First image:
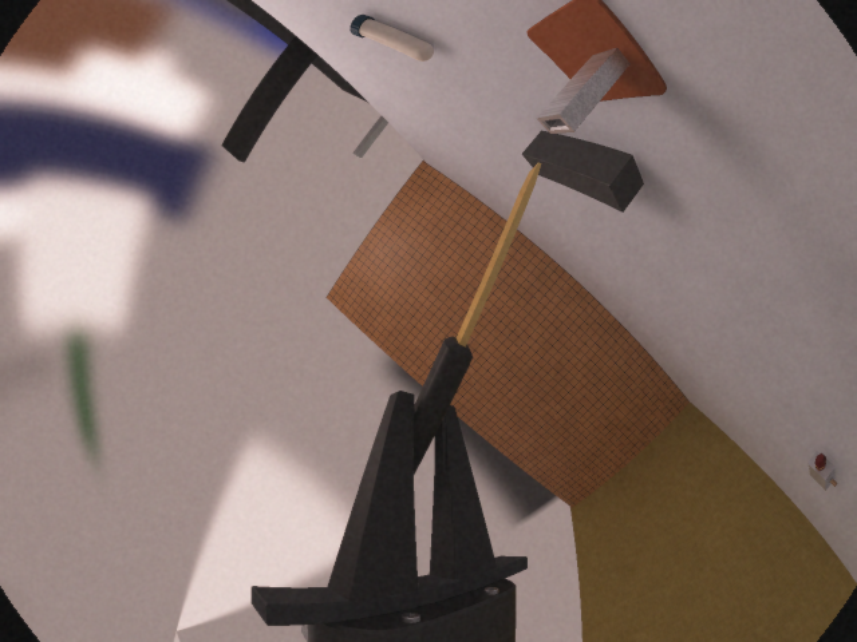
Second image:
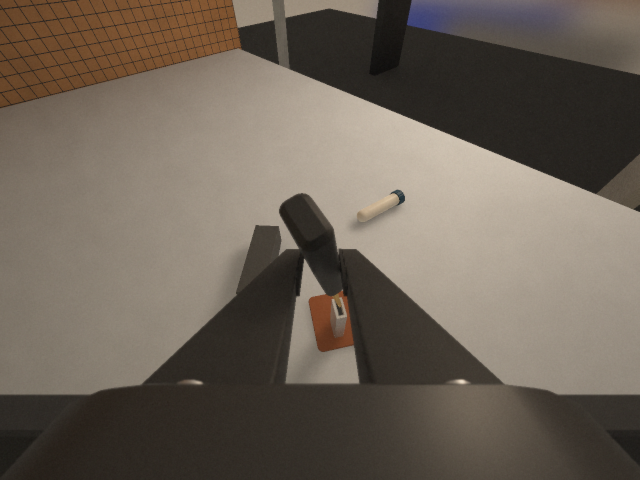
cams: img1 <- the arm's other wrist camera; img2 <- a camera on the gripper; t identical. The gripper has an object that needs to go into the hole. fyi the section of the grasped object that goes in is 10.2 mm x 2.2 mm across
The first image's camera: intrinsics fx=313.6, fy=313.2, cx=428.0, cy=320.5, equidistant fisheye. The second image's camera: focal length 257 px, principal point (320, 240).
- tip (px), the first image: (535, 167)
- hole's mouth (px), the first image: (554, 124)
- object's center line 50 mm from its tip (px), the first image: (479, 300)
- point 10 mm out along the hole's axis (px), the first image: (538, 143)
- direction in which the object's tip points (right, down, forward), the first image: [0.40, -0.91, -0.13]
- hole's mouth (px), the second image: (339, 307)
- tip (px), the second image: (336, 300)
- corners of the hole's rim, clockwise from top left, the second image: (335, 301), (339, 300), (343, 314), (339, 315)
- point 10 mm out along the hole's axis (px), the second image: (340, 302)
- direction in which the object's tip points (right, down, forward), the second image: [0.12, 0.37, 0.92]
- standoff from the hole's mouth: 19 mm
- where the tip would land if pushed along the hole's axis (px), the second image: (335, 311)
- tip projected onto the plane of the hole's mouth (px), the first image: (564, 131)
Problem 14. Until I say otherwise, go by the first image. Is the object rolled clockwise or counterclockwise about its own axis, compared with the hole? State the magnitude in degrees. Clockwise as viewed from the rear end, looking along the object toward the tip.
counterclockwise, 19°
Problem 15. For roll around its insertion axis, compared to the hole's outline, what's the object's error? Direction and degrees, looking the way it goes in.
Counterclockwise 19°
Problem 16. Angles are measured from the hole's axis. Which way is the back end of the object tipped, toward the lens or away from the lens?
Toward the lens
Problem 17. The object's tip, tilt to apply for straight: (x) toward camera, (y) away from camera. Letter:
x
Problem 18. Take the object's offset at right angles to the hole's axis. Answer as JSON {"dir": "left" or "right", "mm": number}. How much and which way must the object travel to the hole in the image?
{"dir": "left", "mm": 4}
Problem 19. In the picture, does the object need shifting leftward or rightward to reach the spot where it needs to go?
It needs shifting leftward.
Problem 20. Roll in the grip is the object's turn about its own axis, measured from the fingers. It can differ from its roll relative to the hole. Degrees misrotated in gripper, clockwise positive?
-32°
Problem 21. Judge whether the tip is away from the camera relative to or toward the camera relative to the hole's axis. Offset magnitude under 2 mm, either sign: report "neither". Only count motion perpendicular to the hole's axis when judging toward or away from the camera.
neither
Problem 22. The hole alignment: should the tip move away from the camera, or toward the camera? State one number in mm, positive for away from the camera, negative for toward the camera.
1
